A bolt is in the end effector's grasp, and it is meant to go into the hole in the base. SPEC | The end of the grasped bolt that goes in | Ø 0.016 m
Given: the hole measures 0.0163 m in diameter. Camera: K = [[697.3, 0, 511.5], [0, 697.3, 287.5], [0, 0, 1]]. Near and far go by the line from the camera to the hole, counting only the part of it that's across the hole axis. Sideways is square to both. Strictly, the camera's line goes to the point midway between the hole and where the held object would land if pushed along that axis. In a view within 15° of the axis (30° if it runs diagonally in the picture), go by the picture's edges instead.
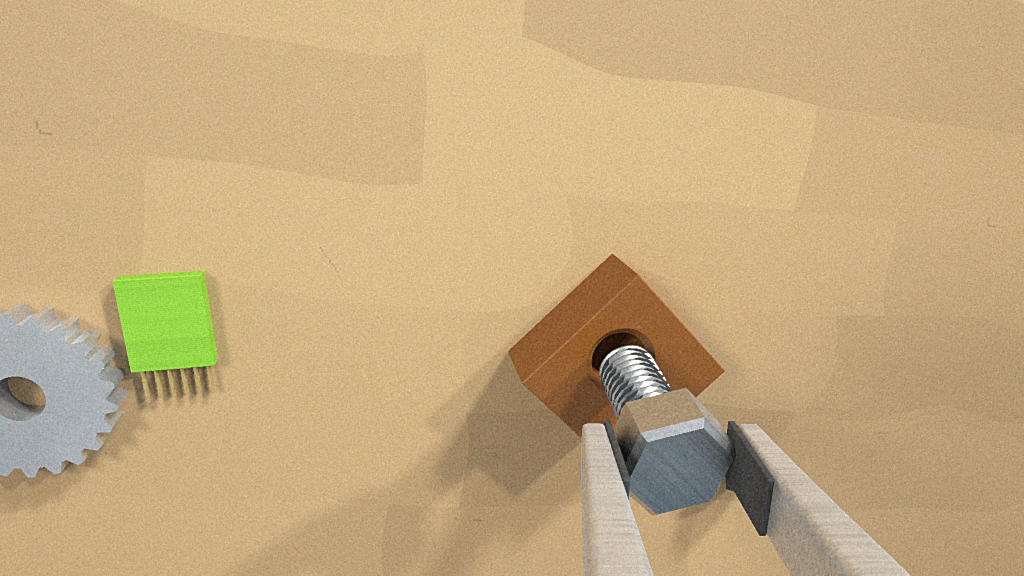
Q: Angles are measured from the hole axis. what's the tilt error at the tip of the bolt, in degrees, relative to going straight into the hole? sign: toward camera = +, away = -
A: +6°
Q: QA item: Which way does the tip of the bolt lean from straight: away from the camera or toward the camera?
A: The tip leans 6° toward the camera.
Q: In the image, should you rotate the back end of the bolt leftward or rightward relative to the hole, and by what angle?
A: Rightward, 7°
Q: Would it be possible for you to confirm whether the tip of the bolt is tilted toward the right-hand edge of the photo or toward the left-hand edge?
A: It is tilted toward the right-hand edge.
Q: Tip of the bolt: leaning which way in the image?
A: Right
